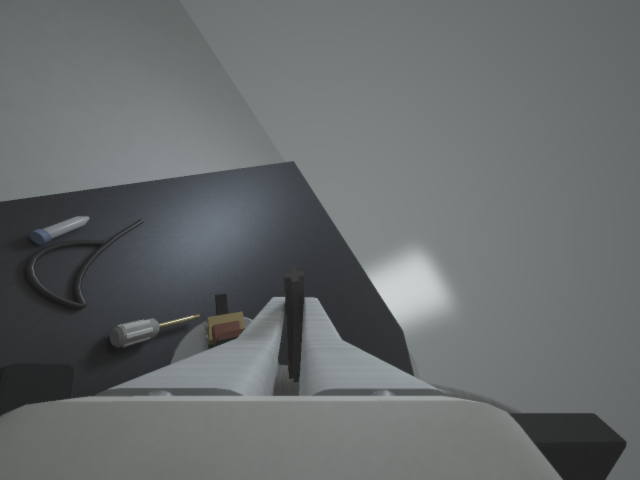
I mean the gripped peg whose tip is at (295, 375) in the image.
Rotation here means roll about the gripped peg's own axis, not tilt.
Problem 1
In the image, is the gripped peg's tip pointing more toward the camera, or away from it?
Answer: Away

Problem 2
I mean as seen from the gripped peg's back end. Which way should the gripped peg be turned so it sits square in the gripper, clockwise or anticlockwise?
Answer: Clockwise

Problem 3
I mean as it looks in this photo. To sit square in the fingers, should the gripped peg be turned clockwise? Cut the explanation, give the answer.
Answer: Yes

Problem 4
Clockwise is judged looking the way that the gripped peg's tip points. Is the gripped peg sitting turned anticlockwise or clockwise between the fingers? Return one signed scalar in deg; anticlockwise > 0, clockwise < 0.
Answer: 12
